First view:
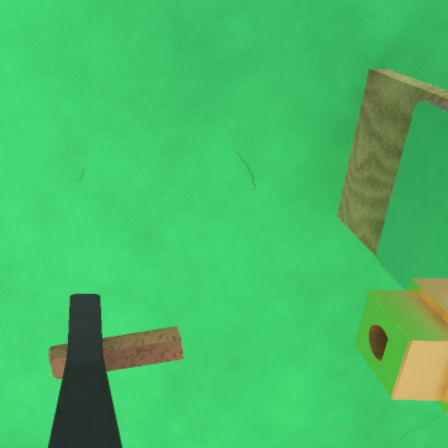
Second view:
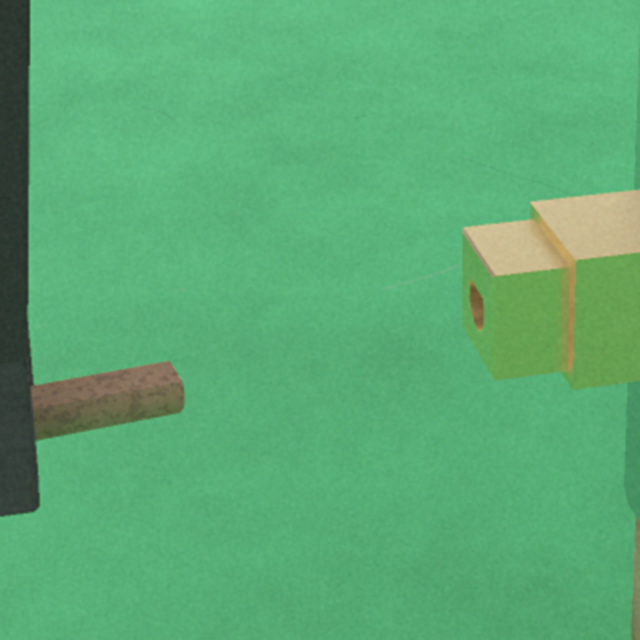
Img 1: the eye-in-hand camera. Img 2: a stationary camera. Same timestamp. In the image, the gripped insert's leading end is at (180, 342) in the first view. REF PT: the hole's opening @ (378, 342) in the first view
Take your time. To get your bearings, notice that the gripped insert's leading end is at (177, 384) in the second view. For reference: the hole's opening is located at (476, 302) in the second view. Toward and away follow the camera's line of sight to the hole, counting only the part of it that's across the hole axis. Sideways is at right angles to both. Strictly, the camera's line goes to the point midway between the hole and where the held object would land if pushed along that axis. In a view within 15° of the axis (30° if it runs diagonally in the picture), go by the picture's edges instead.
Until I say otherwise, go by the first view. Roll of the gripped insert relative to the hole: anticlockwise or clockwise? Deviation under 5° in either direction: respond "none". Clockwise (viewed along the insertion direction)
none
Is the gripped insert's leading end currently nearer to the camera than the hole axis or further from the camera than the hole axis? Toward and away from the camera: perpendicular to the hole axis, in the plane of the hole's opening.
further
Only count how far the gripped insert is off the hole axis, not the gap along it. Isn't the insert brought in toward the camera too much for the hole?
No
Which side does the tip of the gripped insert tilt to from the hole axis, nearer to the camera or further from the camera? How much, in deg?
nearer, 5.4°
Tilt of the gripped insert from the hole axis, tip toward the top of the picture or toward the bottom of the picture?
up
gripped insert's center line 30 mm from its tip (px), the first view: (58, 361)
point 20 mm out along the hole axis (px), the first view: (291, 342)
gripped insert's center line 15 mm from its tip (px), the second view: (69, 405)
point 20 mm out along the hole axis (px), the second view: (341, 319)
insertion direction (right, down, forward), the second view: [0.97, -0.09, 0.20]
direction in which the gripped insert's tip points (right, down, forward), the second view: [0.92, -0.11, 0.37]
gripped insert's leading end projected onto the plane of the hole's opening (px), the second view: (485, 344)
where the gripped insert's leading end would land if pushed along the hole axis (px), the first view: (364, 343)
